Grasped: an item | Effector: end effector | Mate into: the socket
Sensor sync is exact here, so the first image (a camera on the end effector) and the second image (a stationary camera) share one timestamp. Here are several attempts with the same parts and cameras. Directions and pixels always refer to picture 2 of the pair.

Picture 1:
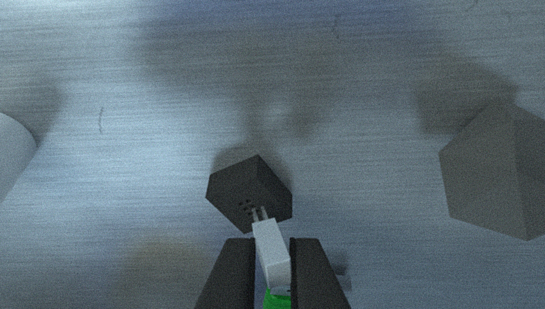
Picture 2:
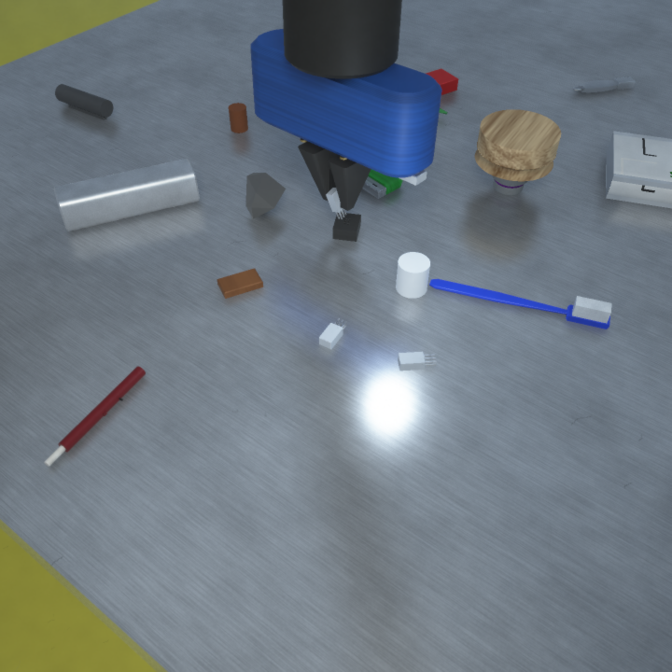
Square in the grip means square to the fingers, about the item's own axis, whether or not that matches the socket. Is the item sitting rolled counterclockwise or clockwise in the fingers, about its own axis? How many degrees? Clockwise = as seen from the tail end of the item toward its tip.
5° counterclockwise
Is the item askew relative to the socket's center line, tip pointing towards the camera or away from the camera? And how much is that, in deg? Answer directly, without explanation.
4° towards
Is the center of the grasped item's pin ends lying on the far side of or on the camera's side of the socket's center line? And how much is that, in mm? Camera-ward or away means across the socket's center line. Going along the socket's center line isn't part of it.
0.6 mm to the far side
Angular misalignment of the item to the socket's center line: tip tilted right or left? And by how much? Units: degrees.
19° right
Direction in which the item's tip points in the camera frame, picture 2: [0.32, 0.70, 0.64]
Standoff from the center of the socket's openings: 3.5 mm

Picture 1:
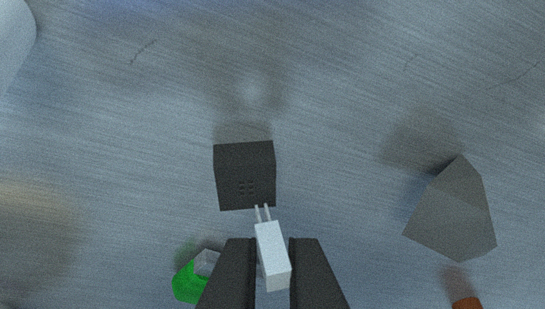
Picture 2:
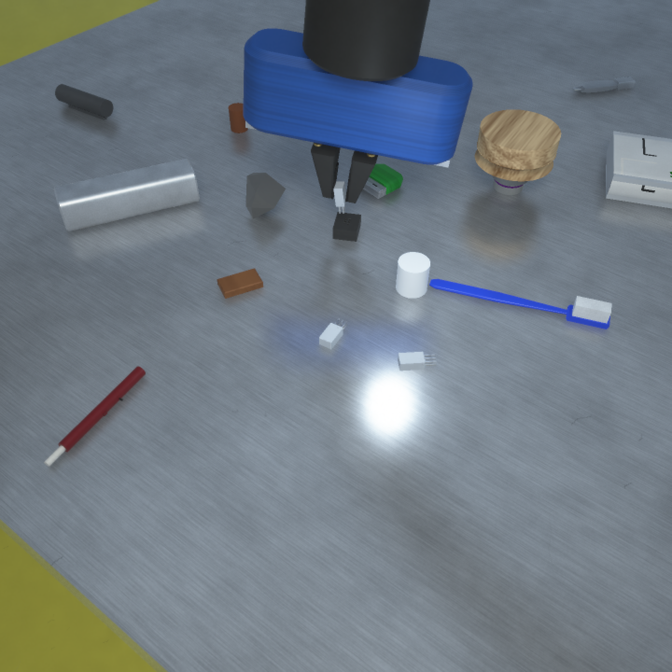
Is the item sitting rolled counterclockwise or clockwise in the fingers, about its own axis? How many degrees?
0°
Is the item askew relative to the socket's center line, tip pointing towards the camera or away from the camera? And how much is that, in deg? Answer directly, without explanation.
0°
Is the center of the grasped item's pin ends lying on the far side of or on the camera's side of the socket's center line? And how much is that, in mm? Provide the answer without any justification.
0.4 mm to the far side
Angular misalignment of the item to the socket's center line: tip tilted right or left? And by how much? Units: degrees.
7° right
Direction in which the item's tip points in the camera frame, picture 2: [0.11, 0.69, 0.72]
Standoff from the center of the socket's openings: 8.4 mm

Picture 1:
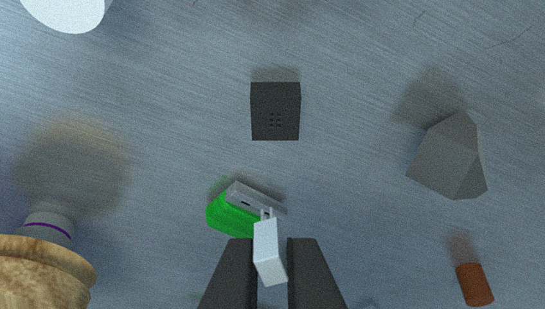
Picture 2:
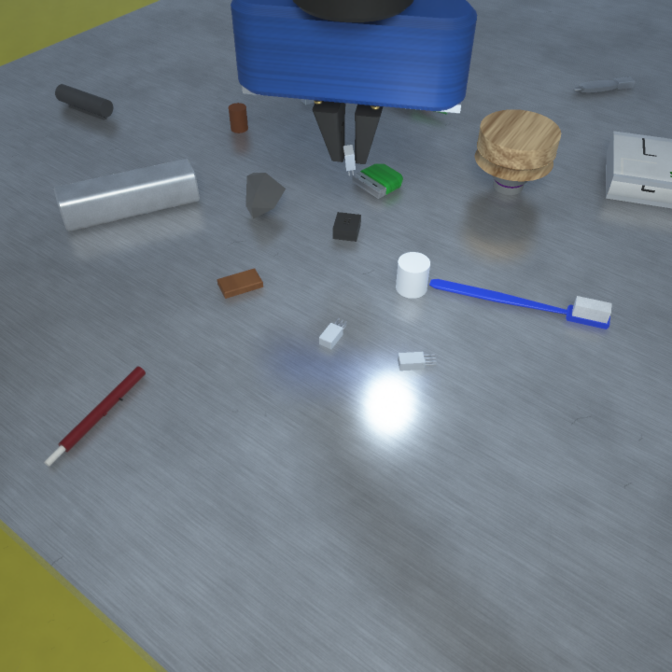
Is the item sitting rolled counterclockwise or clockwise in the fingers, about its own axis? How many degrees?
18° counterclockwise
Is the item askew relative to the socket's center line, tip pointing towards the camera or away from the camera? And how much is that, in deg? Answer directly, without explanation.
18° away
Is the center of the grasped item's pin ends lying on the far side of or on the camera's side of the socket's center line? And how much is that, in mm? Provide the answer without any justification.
0.6 mm to the camera's side
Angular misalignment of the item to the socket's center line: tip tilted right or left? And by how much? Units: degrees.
4° right
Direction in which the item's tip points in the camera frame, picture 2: [0.08, 0.44, 0.90]
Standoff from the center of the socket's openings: 40.6 mm

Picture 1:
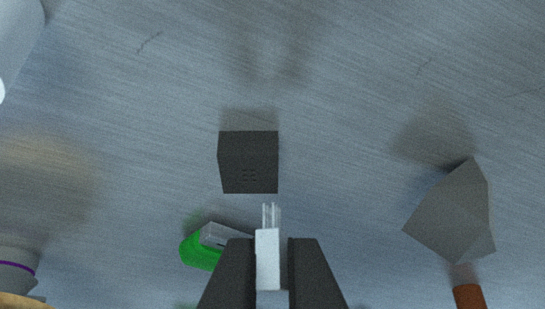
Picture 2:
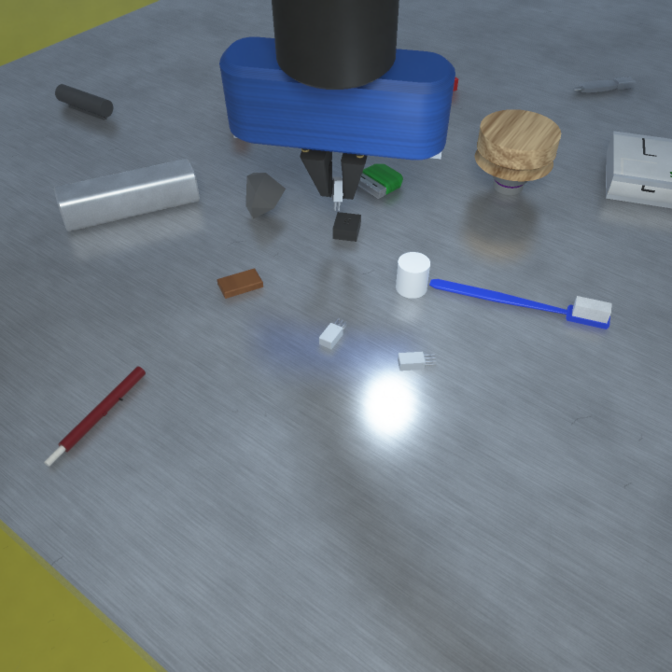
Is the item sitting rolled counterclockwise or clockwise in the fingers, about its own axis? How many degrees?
18° counterclockwise
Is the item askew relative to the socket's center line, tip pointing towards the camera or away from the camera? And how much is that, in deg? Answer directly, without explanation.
16° towards
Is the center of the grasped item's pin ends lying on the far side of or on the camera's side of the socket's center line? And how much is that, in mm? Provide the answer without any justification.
3.5 mm to the camera's side
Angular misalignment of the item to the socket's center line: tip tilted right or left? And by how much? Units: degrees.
2° left
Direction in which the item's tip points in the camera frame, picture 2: [-0.04, 0.86, 0.51]
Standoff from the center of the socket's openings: 12.7 mm

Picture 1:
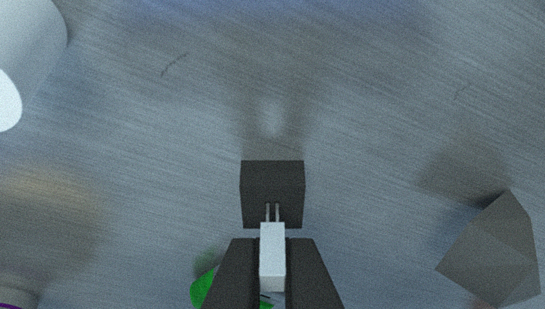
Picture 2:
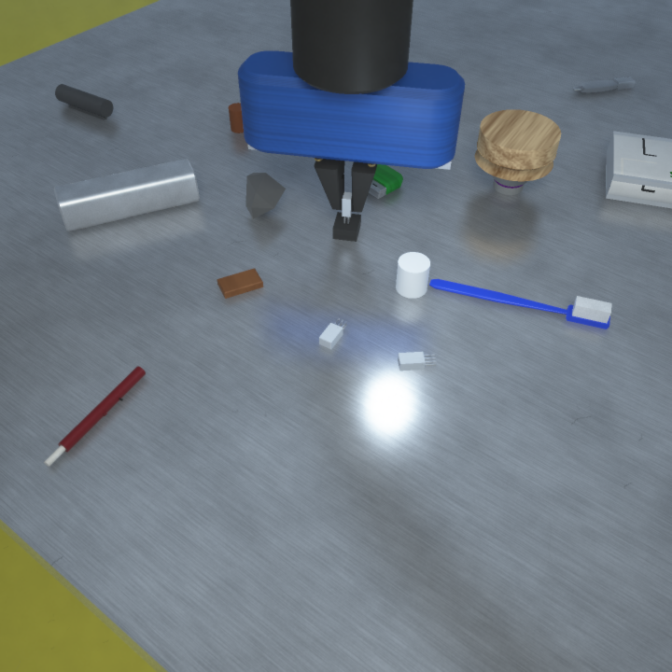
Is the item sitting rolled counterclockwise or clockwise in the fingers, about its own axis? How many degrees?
0°
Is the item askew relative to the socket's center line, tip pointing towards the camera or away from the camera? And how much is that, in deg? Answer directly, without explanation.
0°
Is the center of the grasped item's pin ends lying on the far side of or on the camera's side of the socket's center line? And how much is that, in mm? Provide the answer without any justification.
0.0 mm
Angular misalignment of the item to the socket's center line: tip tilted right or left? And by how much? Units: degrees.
0°
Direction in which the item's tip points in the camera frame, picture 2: [0.00, 0.69, 0.72]
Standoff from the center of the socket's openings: 0.1 mm
